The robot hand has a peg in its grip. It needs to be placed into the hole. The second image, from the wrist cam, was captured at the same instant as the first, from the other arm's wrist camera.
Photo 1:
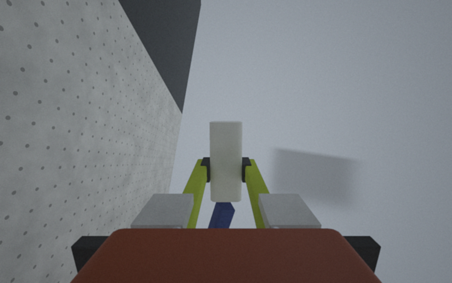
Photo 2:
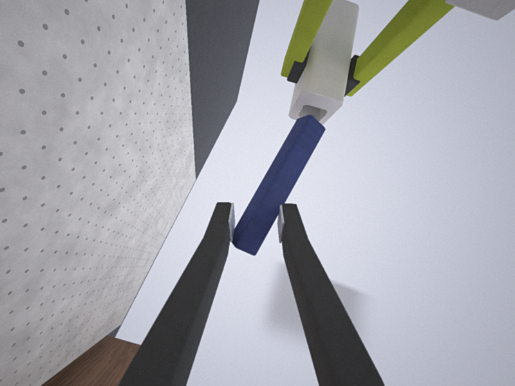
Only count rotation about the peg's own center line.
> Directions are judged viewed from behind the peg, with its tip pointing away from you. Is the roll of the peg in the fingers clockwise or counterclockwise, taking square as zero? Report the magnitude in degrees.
Clockwise, 27°
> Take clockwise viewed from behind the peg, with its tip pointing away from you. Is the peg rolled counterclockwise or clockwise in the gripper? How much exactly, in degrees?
Clockwise, 27°
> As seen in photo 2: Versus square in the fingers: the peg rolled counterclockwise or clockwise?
Clockwise
